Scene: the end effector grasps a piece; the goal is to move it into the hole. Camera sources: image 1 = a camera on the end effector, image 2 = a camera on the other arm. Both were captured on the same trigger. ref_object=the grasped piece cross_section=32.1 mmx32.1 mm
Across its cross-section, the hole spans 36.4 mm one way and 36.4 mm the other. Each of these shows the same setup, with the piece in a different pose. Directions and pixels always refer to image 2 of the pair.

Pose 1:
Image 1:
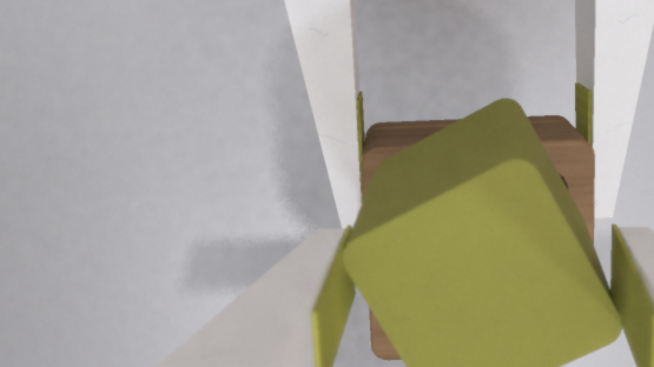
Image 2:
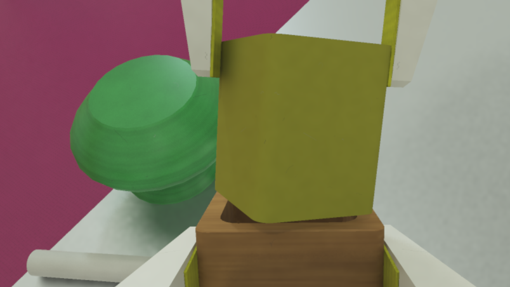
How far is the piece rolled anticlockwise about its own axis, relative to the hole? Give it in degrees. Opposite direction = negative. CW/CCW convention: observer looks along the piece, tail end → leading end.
27.7
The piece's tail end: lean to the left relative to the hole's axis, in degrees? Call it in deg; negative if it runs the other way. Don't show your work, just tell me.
-5.4
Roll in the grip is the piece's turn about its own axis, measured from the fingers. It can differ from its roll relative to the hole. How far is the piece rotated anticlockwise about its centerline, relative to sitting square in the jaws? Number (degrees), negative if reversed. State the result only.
27.7
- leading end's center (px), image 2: (288, 199)

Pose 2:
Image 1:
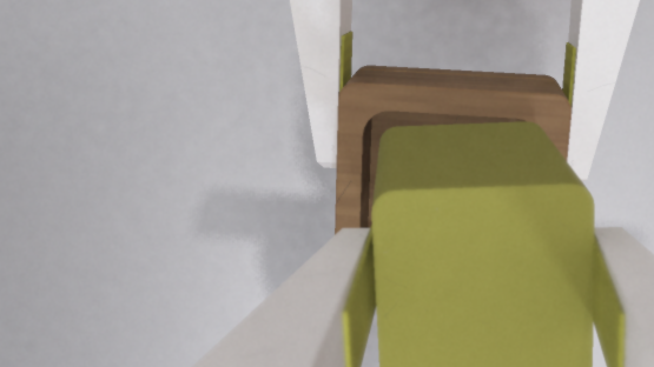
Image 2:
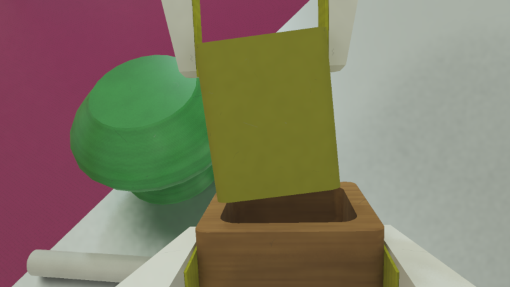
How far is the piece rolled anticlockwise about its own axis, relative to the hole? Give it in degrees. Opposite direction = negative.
4.7
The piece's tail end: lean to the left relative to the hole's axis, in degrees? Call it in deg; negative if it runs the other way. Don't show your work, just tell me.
5.0
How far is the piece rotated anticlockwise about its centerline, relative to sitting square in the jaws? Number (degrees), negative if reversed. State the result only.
0.0
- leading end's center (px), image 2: (275, 181)

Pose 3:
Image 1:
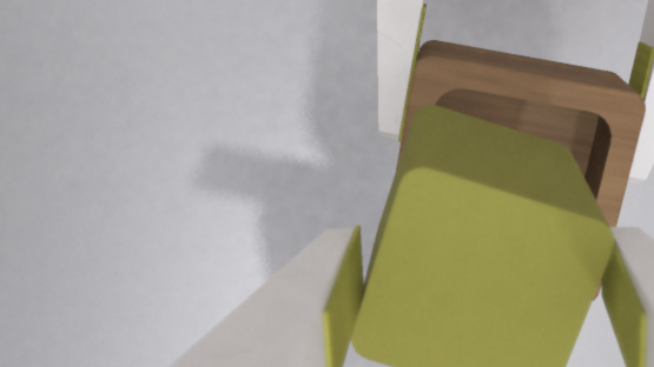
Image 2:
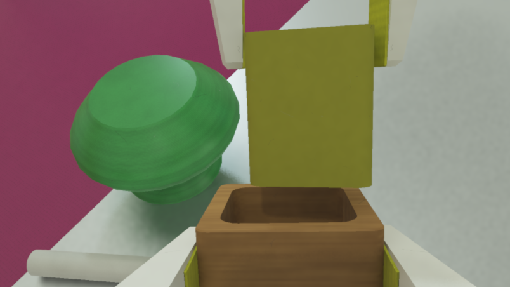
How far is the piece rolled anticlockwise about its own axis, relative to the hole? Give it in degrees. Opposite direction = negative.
-7.1
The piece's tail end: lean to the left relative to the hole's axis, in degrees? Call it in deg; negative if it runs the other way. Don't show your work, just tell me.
0.0
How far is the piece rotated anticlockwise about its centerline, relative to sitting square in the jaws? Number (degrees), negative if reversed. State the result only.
-19.2
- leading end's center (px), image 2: (312, 173)

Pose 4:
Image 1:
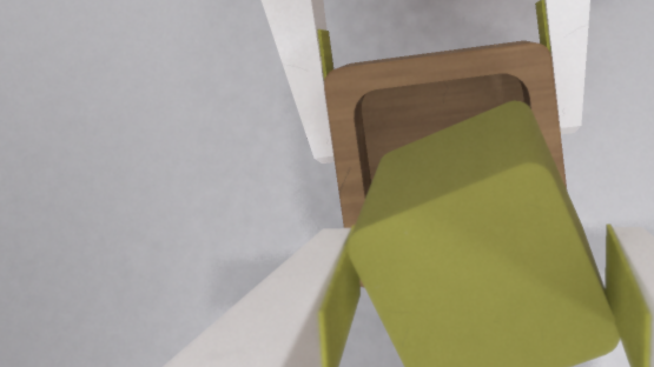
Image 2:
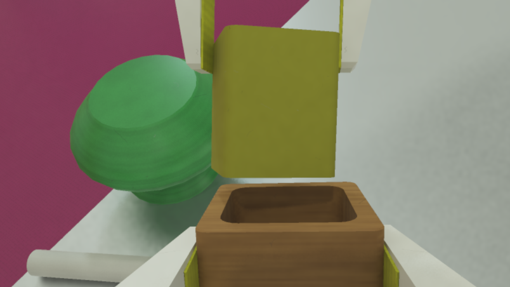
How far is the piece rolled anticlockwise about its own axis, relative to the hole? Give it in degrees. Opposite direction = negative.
16.7
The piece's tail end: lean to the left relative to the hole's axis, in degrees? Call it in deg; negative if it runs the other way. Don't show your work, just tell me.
-3.1
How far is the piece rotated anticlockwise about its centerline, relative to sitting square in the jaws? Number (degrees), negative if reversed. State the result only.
22.4
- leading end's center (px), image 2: (268, 171)

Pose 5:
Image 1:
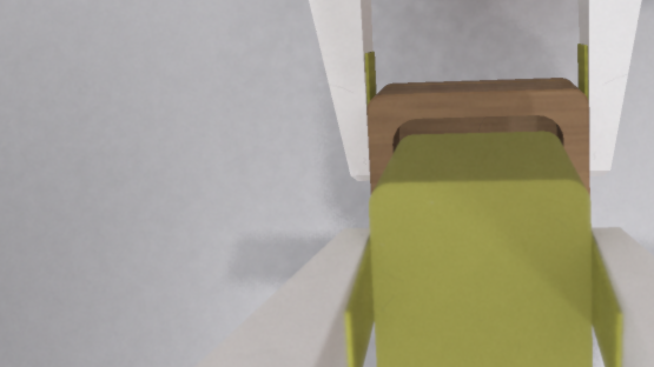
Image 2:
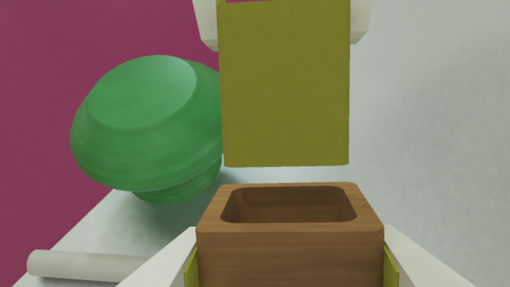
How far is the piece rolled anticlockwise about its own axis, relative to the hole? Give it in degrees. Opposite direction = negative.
0.0
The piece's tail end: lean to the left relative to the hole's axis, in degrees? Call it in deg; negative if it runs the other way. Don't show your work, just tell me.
-0.3
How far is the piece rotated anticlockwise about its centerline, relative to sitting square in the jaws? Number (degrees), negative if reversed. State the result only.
0.6
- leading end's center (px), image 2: (285, 155)

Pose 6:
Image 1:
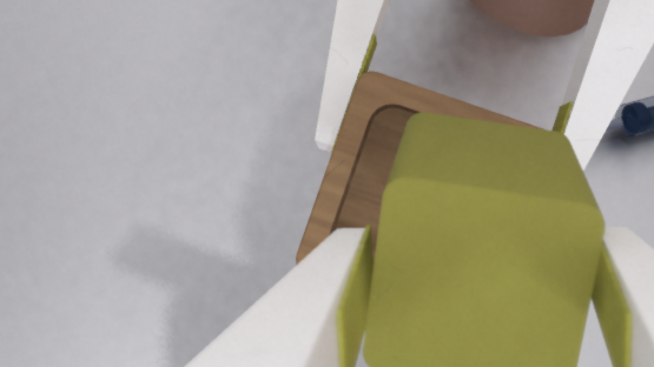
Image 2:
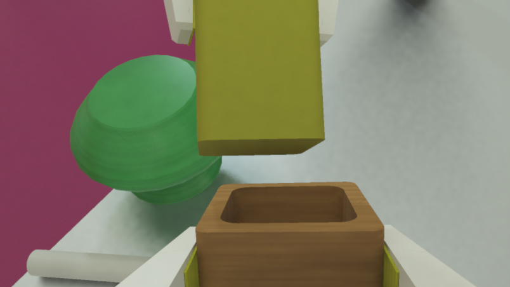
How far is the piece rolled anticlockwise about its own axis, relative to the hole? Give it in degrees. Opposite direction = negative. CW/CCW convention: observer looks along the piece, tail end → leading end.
10.9
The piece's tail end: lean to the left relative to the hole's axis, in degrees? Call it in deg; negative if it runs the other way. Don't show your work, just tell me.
0.4
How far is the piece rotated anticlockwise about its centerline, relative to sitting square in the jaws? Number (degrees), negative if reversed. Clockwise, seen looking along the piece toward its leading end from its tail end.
-9.7
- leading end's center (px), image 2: (256, 148)
